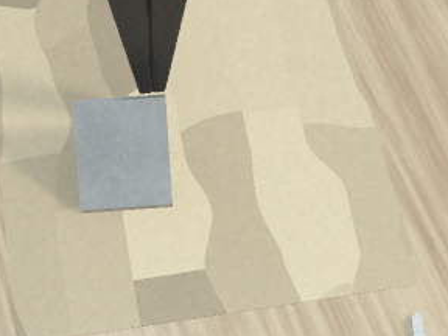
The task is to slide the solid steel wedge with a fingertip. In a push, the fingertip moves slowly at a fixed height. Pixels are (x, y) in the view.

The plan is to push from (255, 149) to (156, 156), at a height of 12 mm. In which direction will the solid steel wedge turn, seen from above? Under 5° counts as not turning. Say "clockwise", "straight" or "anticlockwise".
straight
